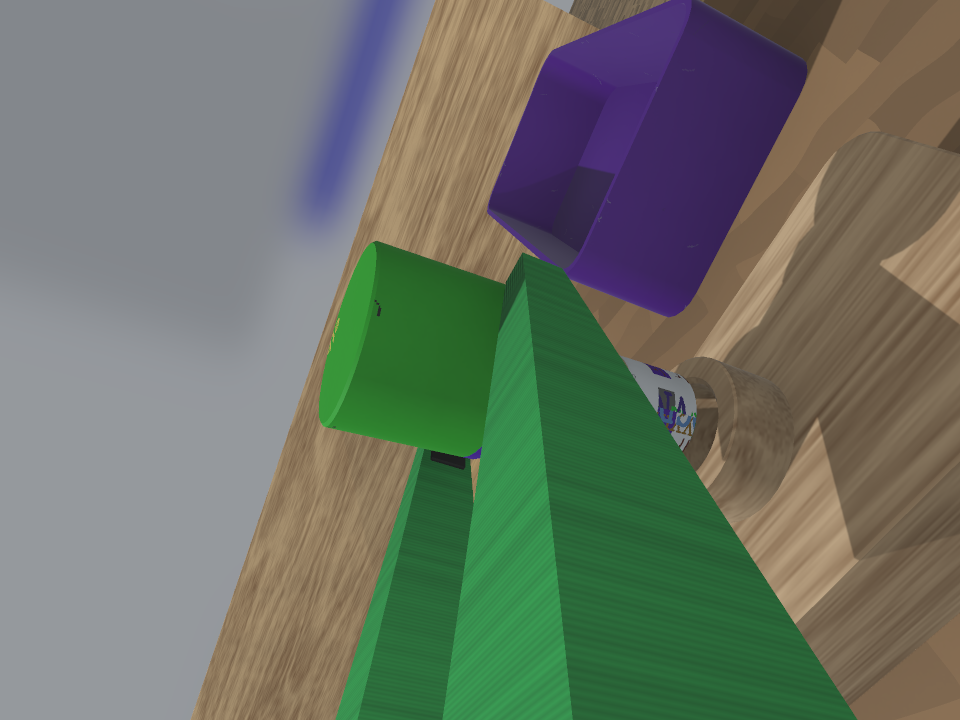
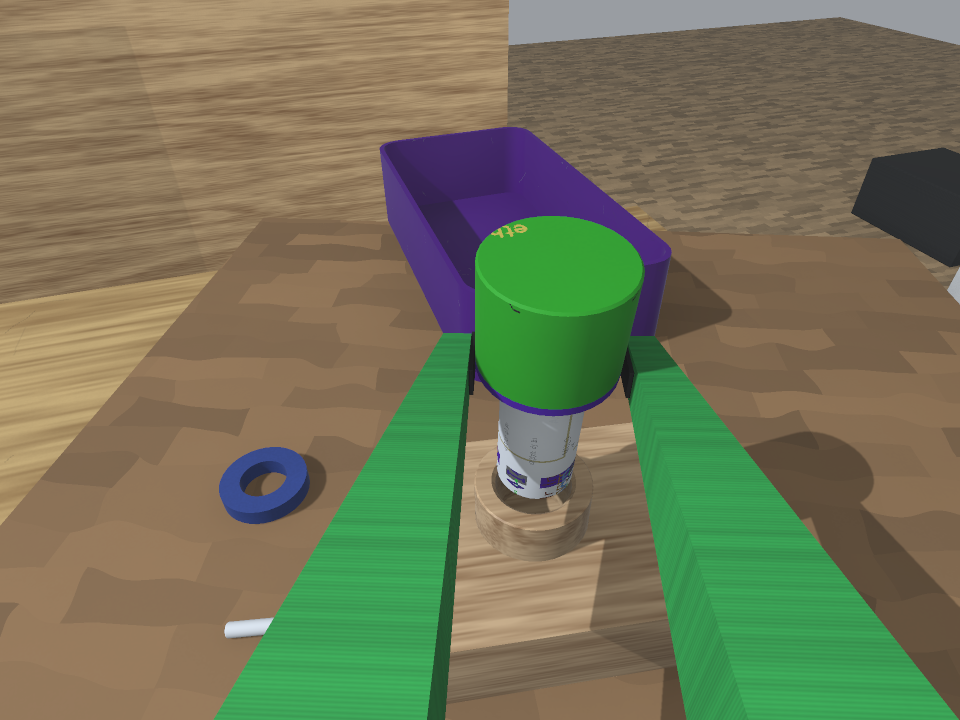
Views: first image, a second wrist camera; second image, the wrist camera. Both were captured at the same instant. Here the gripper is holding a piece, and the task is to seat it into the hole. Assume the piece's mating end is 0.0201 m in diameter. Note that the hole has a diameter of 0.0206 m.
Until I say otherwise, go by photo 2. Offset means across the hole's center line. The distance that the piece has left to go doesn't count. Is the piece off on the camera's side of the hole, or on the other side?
the other side
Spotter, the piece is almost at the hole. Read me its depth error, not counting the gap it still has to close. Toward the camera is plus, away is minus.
-1.1 mm
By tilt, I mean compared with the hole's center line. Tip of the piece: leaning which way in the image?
Left
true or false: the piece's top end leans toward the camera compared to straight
true
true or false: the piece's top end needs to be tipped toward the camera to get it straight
false
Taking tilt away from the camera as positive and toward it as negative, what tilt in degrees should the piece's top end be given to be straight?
+6°
